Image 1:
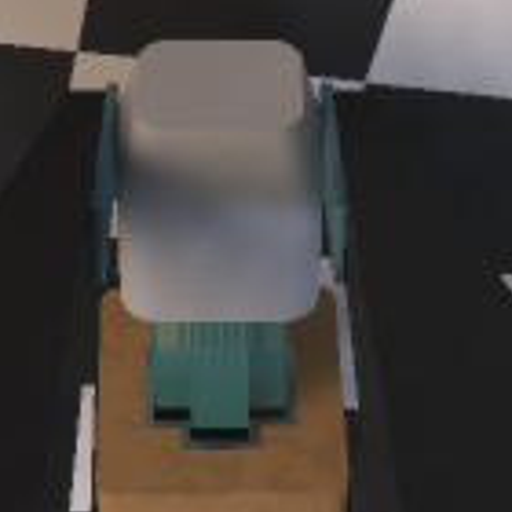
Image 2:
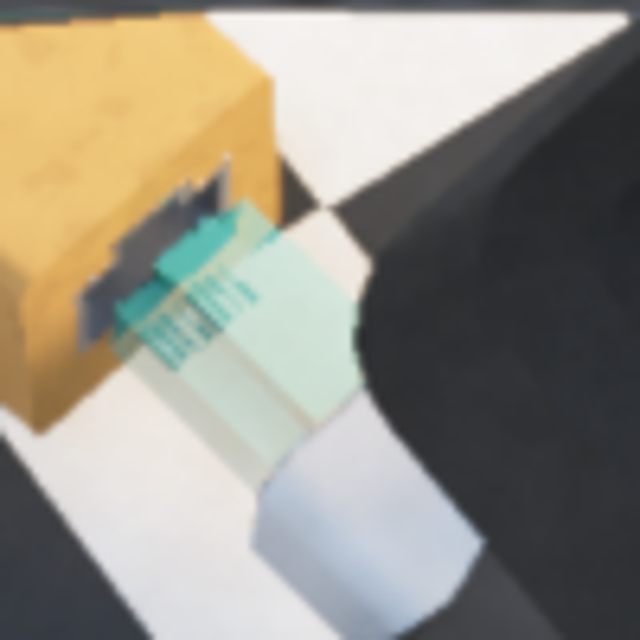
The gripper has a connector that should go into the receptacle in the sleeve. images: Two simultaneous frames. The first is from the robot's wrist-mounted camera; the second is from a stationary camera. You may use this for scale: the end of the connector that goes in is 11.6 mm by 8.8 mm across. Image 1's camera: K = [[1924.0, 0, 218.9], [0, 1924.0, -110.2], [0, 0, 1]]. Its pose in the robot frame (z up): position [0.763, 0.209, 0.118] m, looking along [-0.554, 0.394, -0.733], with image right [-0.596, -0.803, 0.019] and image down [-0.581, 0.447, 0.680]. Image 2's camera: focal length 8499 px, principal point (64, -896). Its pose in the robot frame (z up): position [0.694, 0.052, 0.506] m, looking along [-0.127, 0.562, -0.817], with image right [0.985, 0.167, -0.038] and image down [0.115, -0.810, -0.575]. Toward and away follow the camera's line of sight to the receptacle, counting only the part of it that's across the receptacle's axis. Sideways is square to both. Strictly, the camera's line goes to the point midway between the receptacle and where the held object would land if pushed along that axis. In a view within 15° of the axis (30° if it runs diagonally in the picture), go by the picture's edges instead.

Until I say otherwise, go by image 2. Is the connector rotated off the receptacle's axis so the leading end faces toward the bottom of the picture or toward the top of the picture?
Up
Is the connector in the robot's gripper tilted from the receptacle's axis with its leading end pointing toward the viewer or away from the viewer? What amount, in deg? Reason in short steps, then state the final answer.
If it were straight, the connector would be seen about 70° from end-on
It's seen about 76° from end-on
Its tail end leans 76 - 70 = 6° away from the viewer, so its leading end points toward the viewer
Final answer: 6° toward
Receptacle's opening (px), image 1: (220, 385)
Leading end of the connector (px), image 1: (220, 380)
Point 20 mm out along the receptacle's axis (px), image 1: (220, 252)
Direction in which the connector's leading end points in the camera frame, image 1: [0.00, 0.80, 0.60]
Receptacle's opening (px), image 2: (153, 258)
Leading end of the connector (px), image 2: (176, 272)
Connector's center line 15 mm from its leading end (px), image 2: (341, 434)
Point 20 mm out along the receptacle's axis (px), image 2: (375, 459)
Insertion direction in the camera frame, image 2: [-0.69, -0.57, 0.44]
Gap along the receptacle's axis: 2.1 mm
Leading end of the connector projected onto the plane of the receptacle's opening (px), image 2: (153, 251)
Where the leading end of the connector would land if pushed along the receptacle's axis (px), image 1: (220, 393)
